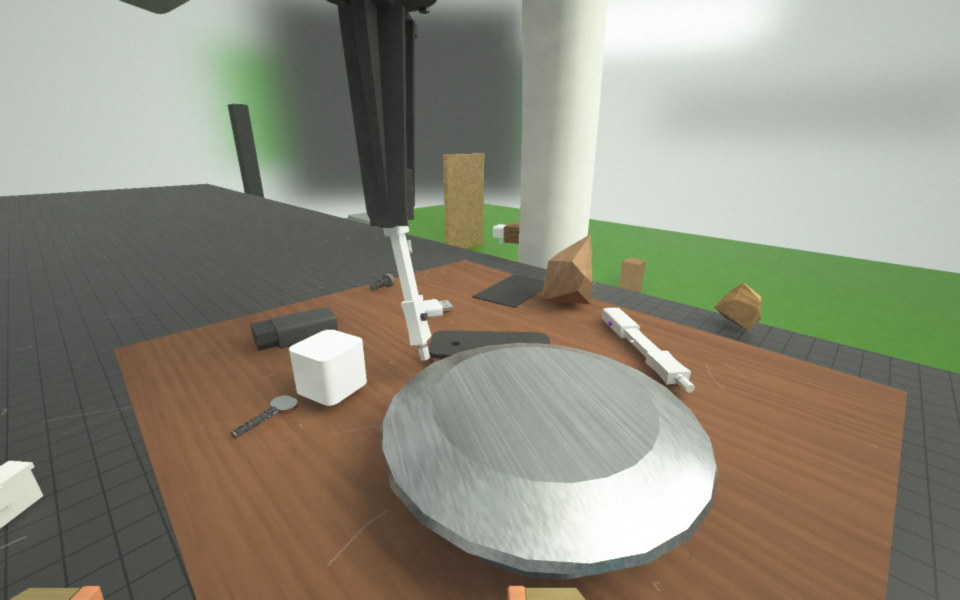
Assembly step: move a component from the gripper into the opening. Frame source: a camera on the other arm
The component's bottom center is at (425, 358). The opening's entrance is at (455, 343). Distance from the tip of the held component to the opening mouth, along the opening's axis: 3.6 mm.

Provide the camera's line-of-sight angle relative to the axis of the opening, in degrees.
63°

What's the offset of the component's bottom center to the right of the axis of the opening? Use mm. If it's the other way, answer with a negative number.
-16.9

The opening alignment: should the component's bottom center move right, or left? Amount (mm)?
Right, 16.9 mm

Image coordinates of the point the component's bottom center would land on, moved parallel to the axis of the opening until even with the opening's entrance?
(425, 364)

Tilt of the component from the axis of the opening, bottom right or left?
Right

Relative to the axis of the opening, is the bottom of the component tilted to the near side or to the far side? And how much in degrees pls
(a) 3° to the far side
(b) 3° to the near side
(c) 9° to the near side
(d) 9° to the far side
c

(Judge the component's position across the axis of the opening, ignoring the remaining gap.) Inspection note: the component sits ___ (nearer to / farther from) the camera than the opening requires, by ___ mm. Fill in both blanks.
Nearer to, 22.8 mm

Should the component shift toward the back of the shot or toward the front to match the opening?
Toward the back

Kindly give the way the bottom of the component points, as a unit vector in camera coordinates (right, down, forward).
[0.17, 0.96, 0.24]

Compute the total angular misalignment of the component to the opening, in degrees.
13°
